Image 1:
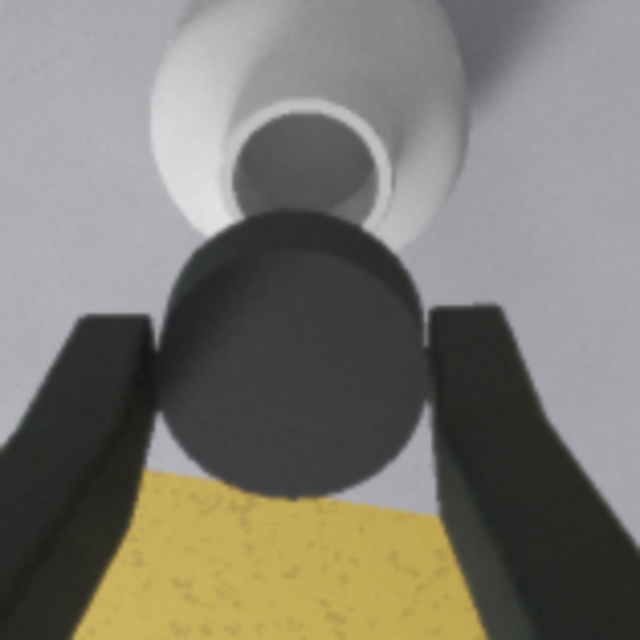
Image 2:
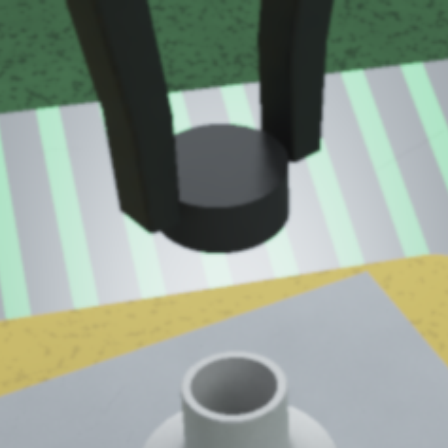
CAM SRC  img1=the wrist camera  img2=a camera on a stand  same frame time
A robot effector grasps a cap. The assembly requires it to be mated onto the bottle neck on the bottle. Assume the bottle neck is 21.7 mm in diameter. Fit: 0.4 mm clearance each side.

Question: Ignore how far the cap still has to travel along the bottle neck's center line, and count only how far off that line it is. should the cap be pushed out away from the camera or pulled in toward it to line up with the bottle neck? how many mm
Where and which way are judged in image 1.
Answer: pulled in toward the camera, 1 mm

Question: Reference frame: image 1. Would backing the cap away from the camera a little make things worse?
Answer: Yes
